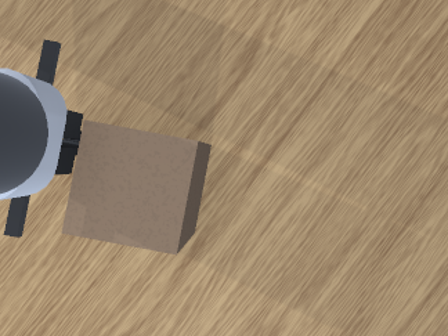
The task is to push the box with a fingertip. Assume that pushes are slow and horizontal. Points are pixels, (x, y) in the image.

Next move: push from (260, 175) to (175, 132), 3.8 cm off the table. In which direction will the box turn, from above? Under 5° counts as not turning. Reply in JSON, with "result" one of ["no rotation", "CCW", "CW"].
{"result": "CCW"}
